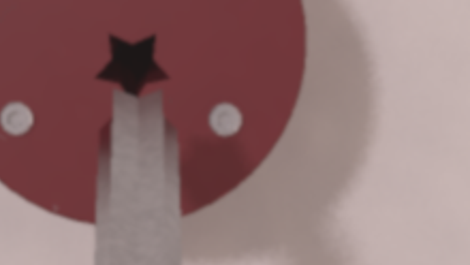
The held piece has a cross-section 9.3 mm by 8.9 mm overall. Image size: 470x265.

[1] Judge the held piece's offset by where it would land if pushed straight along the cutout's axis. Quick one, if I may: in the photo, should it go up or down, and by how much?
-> Up, 4.1 mm
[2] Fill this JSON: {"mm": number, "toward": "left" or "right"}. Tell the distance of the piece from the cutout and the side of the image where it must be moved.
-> {"mm": 1.3, "toward": "left"}
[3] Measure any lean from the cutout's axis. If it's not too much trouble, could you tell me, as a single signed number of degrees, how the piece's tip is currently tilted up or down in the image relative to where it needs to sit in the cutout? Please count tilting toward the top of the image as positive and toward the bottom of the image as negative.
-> +21°
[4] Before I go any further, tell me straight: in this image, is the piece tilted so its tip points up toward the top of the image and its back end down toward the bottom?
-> Yes
